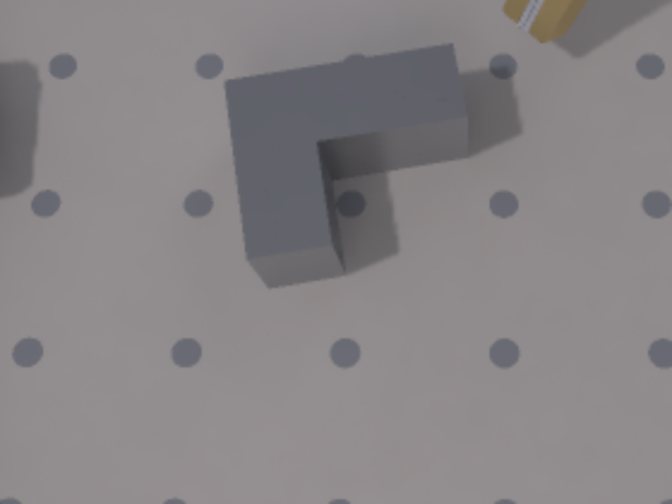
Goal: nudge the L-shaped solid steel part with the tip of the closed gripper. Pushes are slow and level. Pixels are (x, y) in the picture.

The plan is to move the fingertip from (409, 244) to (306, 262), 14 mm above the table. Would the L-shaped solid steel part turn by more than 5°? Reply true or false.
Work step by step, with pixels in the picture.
In the picture, it goes mostly left.
The center of mass is at (332, 151).
The push's line passes below the center of mass.
Pushing left, below the center of mass, turns it clockwise.
Answer: true
